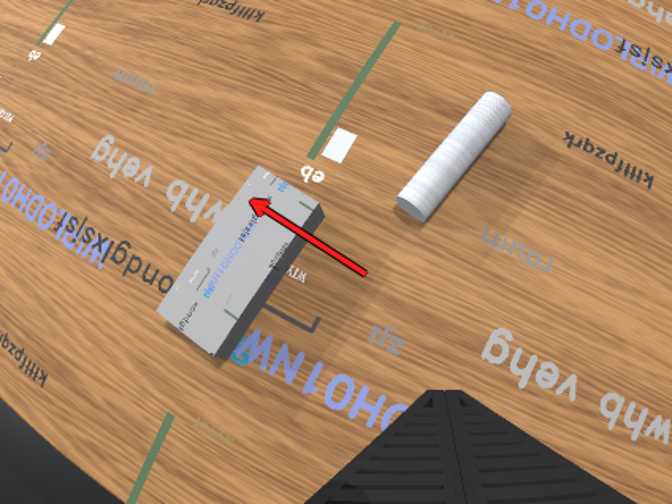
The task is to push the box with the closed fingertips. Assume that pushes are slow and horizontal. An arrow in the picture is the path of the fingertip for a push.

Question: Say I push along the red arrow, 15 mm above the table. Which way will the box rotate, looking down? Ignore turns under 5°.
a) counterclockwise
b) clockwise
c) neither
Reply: a
